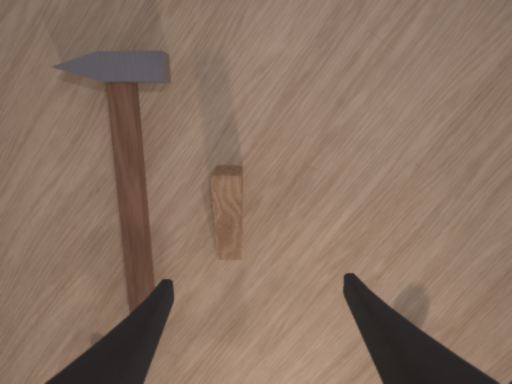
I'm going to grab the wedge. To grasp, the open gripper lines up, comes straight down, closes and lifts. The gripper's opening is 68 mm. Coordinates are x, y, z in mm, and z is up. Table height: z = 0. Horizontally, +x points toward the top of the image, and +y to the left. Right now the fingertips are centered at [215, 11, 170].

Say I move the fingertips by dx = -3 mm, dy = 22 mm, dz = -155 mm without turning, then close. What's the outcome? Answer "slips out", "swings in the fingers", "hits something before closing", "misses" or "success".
success
